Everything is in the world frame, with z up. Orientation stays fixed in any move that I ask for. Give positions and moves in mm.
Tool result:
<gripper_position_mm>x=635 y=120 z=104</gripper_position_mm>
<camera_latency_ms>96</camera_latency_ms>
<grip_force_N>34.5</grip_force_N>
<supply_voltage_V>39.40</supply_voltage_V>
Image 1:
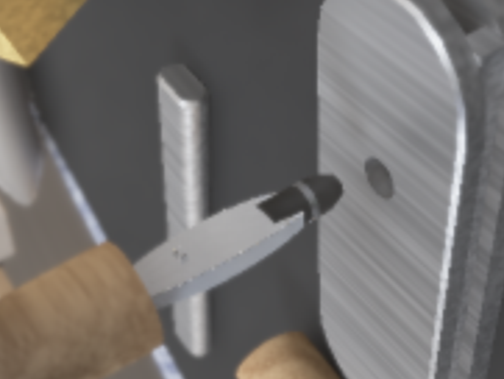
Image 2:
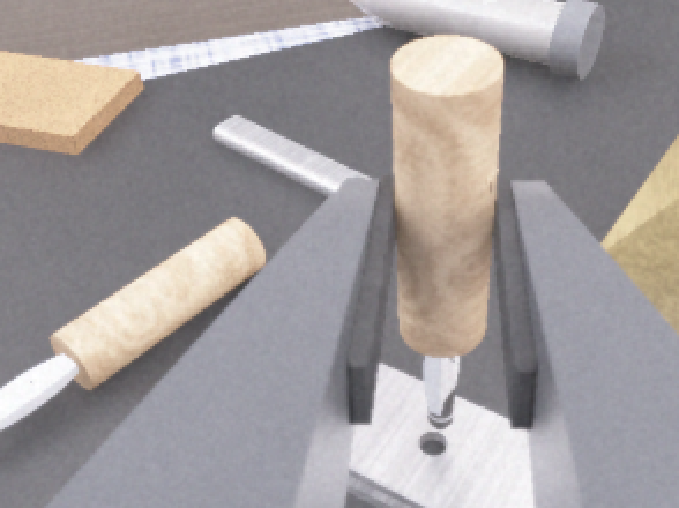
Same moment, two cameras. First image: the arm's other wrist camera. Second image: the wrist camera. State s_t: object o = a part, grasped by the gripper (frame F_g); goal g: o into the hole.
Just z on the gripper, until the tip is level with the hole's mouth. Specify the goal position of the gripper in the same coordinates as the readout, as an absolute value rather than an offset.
x=635 y=120 z=100
